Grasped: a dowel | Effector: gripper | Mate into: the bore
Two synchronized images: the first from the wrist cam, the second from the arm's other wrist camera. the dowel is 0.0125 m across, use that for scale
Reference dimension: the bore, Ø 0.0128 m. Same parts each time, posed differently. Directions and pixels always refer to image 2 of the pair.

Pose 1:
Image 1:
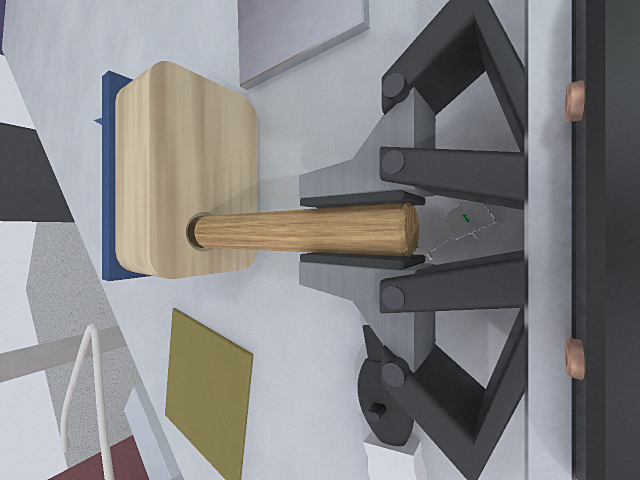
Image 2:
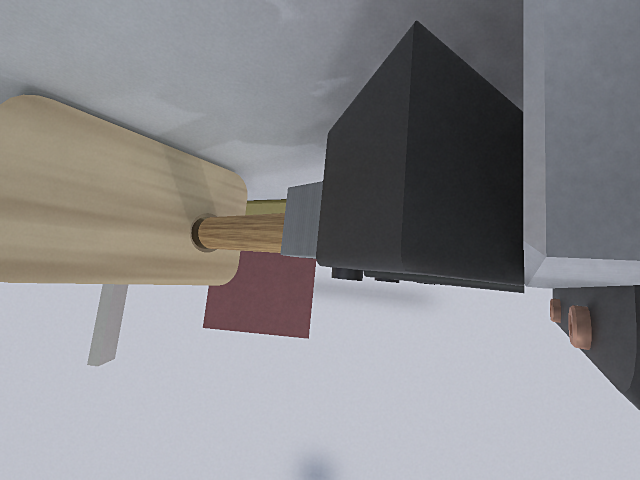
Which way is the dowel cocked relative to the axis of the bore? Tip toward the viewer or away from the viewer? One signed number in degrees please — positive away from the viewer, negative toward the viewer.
0
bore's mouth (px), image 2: (208, 232)
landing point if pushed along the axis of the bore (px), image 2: (208, 232)

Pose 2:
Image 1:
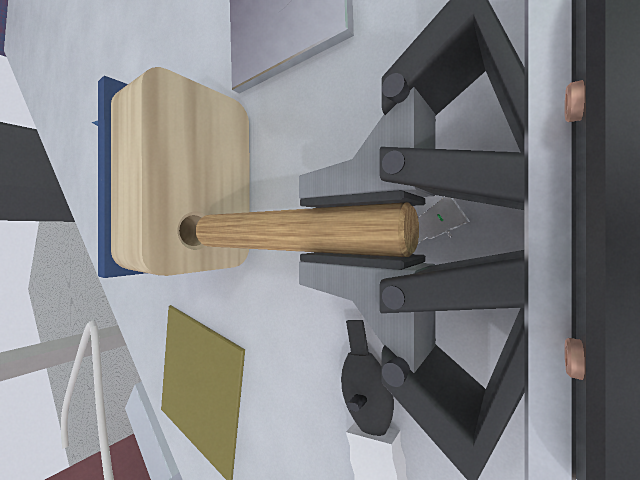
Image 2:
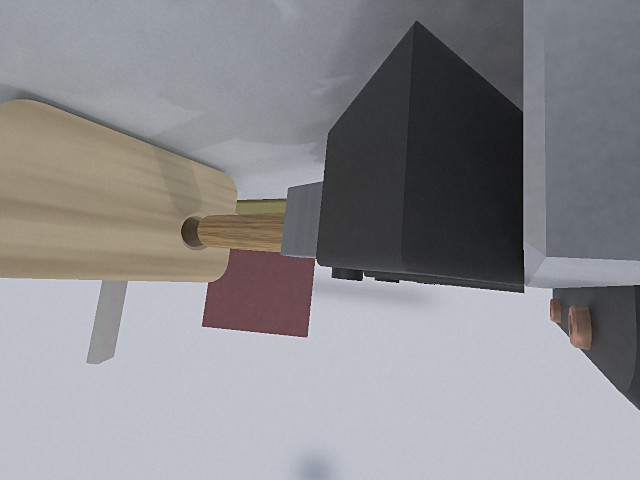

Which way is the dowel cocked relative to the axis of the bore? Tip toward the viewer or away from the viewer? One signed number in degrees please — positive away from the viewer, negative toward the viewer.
0
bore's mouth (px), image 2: (197, 231)
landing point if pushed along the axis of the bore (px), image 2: (198, 231)

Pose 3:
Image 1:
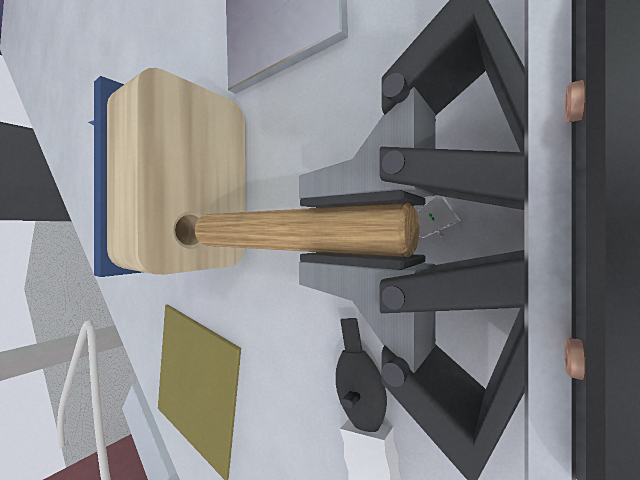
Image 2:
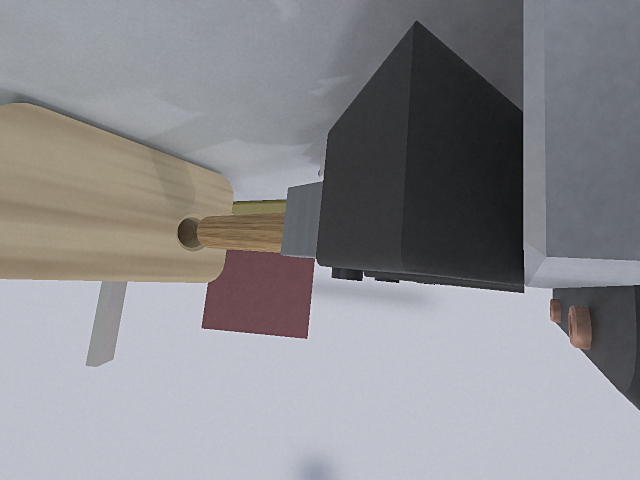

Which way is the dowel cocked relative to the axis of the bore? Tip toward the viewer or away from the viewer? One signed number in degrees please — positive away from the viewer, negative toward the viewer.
0
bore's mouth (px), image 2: (194, 232)
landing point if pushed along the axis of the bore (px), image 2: (194, 232)

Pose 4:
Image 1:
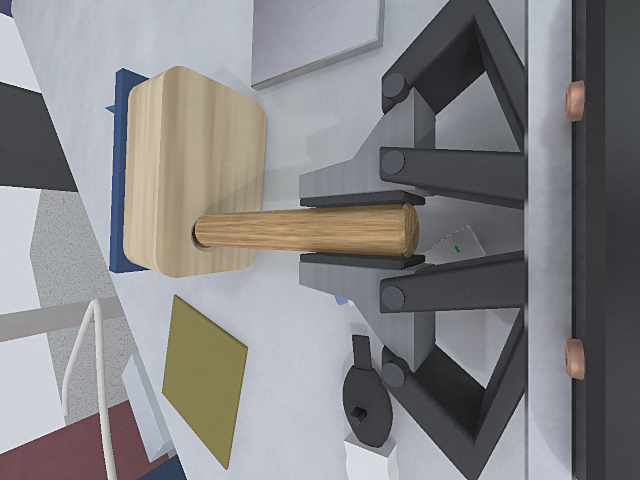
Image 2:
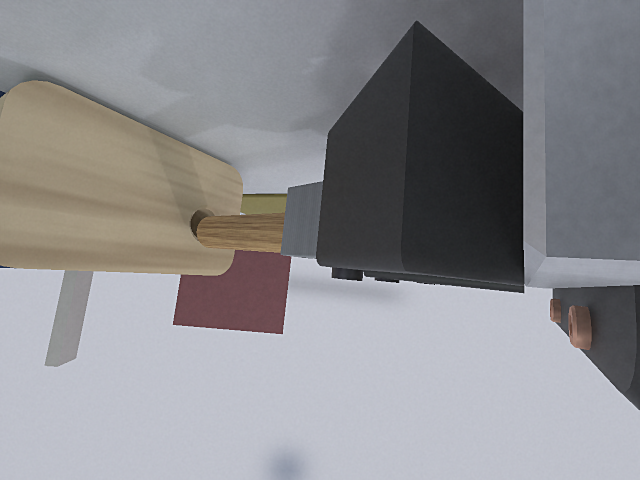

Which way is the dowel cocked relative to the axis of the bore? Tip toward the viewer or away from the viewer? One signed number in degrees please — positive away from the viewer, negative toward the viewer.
5
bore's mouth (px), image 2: (206, 224)
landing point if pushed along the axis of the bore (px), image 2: (201, 231)
